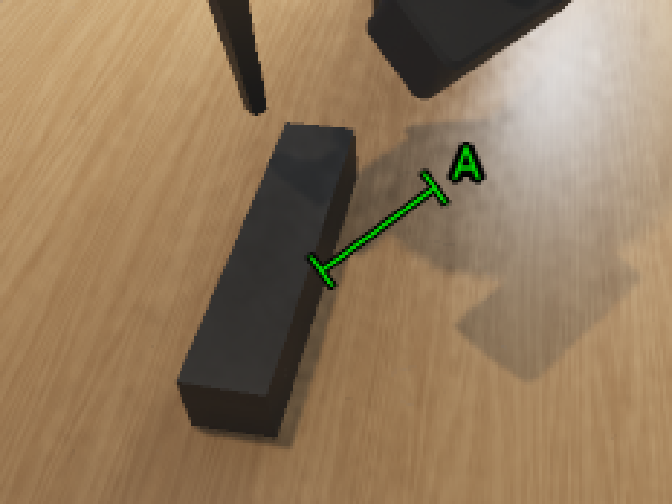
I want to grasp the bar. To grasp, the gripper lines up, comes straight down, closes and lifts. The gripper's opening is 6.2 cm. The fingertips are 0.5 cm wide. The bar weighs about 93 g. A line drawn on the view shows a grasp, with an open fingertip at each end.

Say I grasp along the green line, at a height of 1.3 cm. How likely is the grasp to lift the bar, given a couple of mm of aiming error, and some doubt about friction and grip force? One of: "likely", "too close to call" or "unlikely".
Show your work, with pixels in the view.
Open fingertips: (321, 271) and (434, 187)
Way in: a finger hits the bar at (316, 246).
Answer: unlikely
